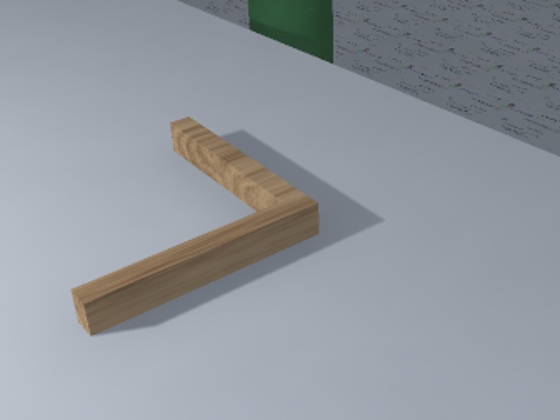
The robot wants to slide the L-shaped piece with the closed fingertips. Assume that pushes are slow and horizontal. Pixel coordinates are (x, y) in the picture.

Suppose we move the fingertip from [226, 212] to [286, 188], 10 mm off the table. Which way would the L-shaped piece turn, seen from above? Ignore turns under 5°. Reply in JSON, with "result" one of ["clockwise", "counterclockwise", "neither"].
{"result": "neither"}
